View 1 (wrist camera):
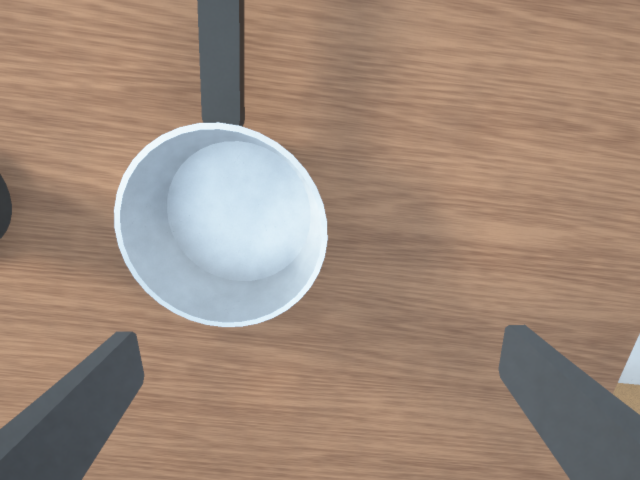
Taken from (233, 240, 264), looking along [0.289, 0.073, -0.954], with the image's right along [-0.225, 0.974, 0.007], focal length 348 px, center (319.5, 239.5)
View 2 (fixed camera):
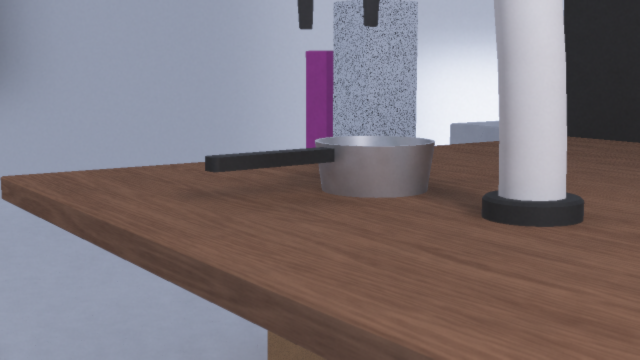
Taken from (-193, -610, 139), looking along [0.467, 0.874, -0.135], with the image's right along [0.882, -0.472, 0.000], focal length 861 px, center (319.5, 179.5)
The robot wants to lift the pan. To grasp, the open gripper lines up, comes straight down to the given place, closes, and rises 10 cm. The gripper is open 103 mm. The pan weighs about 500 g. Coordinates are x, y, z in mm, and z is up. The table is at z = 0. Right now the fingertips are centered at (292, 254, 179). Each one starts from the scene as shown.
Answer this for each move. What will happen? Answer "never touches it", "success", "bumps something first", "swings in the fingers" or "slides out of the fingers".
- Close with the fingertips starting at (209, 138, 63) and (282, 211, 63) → never touches it
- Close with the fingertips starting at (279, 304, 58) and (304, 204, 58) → never touches it
